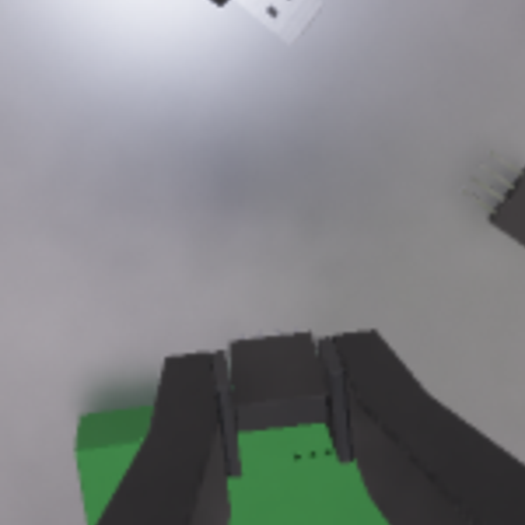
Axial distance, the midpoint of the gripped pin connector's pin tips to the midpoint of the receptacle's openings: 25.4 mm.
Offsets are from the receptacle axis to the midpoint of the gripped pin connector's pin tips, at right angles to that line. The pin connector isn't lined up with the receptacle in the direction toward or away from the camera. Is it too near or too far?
Too near
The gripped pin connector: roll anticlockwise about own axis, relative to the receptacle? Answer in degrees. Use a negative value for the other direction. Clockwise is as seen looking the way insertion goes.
0
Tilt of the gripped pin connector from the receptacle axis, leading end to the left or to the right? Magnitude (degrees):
Right, 2°
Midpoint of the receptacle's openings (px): (320, 453)
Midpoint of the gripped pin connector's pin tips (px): (269, 333)
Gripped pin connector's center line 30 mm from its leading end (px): (280, 405)
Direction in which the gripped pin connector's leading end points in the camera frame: [-0.01, -0.31, 0.95]
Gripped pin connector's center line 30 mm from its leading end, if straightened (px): (288, 404)
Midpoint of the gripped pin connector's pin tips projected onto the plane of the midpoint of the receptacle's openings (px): (256, 287)
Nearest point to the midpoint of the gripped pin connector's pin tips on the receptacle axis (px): (339, 517)
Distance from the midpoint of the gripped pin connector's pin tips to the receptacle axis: 30.3 mm
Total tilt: 2°
